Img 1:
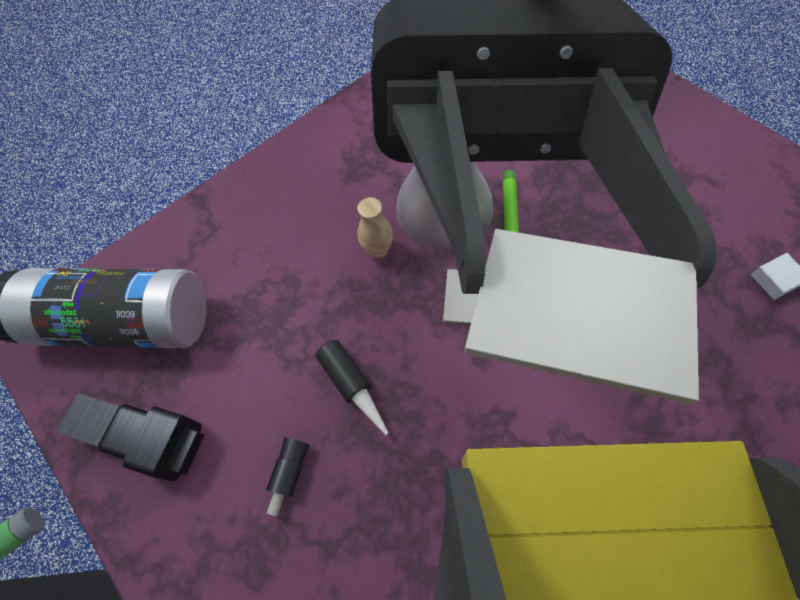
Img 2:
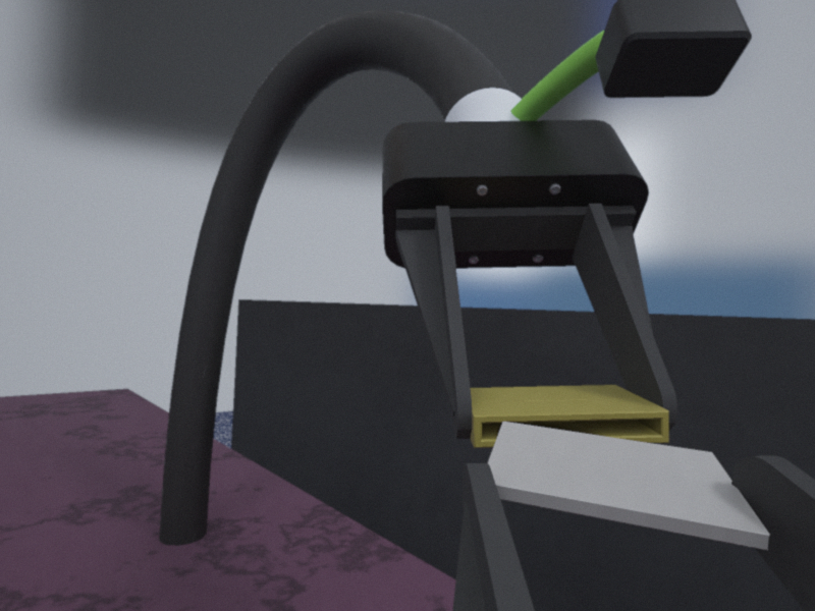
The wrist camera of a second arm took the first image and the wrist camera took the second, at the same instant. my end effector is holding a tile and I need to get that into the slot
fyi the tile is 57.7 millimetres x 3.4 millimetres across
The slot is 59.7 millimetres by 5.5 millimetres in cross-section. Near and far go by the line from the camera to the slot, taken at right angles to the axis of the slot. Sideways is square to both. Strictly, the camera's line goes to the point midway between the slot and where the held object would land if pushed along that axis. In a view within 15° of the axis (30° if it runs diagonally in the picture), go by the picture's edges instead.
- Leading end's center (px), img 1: (575, 375)
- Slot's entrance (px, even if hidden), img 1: (597, 449)
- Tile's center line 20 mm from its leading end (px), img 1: (582, 311)
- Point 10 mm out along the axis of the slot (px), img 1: (589, 408)
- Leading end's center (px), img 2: (601, 441)
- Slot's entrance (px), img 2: (572, 429)
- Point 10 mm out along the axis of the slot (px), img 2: (583, 438)
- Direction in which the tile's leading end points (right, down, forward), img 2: [0.28, -0.10, 0.95]
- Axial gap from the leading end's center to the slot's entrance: 18.2 mm
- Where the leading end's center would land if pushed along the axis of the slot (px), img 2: (579, 424)
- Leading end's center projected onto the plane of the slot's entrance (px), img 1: (589, 448)

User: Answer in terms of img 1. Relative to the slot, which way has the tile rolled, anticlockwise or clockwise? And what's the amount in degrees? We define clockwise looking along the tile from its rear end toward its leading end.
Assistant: Clockwise, 5°

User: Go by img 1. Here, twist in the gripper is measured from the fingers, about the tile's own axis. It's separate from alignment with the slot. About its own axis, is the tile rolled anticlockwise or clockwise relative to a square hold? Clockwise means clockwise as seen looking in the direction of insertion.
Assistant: Clockwise

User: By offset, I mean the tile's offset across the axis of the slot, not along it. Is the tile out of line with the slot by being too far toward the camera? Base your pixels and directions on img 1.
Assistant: Yes

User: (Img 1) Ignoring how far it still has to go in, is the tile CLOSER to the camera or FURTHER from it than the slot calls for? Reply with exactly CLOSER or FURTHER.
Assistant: CLOSER

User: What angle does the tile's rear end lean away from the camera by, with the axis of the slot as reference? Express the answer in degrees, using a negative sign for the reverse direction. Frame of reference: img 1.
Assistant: 10

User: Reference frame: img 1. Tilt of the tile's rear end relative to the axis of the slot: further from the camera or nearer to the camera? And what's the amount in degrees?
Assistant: Further, 10°

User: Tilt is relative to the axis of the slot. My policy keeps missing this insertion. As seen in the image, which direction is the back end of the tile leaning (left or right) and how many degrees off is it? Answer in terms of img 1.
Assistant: Right, 16 degrees

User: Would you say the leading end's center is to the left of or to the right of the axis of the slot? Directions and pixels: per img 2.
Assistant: Right
